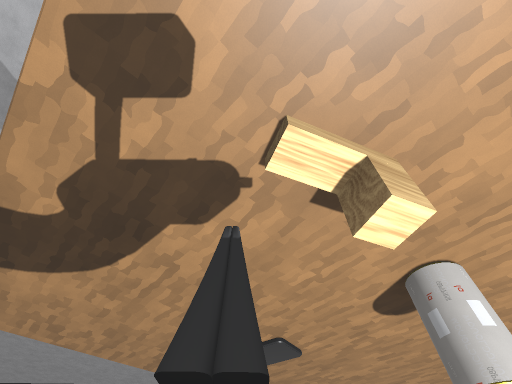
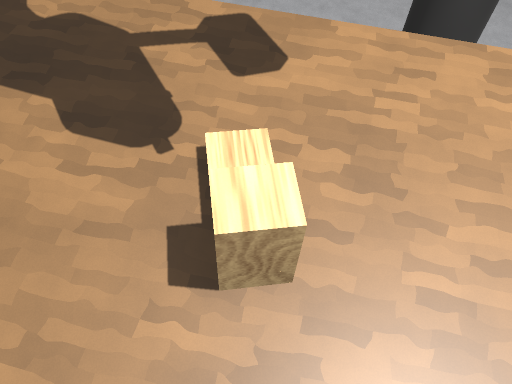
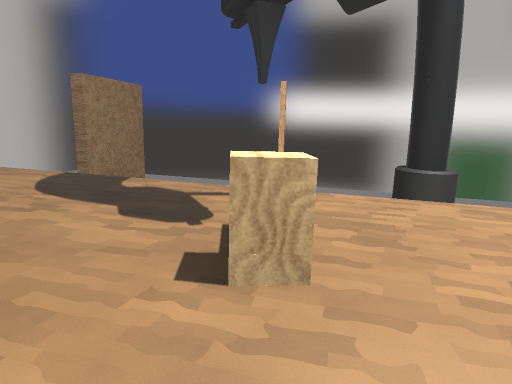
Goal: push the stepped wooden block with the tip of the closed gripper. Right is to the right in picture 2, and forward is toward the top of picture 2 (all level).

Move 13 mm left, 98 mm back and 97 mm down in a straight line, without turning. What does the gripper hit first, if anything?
The stepped wooden block
